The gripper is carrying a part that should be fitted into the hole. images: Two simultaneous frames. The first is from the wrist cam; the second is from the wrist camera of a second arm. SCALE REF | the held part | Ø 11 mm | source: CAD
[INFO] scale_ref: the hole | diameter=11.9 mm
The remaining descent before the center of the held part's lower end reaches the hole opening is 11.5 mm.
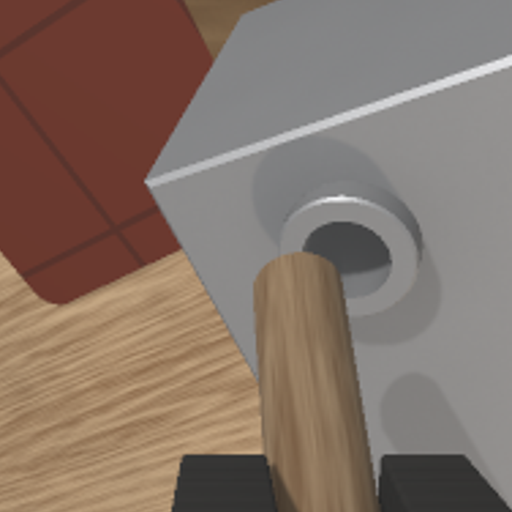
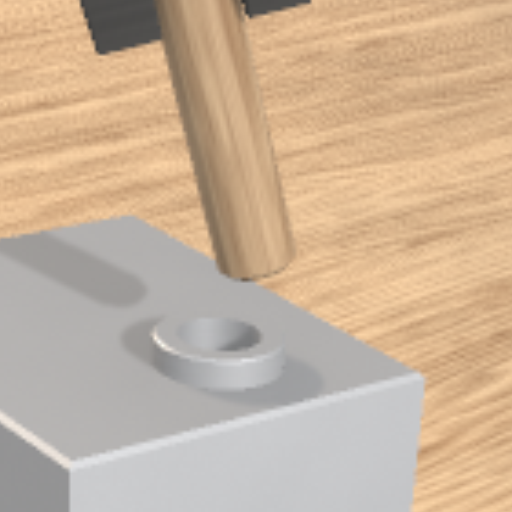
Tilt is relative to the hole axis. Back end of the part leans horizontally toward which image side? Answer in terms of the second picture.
Left

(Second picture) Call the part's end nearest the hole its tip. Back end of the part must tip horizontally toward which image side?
Right

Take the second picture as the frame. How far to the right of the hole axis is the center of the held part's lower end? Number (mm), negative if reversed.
5

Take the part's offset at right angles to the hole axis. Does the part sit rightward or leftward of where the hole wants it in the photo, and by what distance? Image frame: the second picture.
Rightward, 5 mm

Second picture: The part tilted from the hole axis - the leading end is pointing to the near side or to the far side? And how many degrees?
5° to the far side

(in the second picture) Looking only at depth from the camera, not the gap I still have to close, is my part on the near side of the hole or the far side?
It's on the near side.

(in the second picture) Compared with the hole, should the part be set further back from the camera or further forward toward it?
Further back
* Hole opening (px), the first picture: (346, 260)
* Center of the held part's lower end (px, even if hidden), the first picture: (297, 286)
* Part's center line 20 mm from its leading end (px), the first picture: (309, 391)
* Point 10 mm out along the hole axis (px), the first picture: (331, 306)
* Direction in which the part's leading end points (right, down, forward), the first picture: [0.00, -0.67, 0.74]
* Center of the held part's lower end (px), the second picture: (258, 265)
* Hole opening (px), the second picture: (219, 334)
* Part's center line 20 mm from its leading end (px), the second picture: (226, 127)
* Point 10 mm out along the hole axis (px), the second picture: (223, 266)
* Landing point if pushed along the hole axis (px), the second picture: (253, 343)
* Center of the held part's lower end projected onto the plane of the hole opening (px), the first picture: (316, 234)
